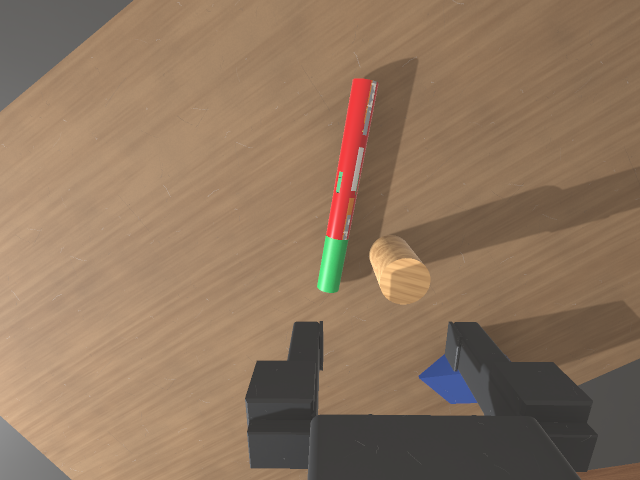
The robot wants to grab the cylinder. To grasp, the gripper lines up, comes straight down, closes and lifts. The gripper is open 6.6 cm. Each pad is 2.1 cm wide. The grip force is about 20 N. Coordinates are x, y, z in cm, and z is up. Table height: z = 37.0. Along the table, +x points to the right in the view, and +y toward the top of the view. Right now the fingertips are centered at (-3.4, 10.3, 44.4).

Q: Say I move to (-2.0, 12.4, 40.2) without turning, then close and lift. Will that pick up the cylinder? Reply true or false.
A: true

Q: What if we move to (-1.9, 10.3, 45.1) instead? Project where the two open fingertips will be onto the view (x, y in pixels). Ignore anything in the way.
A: (350, 345) and (478, 346)

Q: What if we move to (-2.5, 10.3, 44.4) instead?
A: (338, 337) and (461, 338)
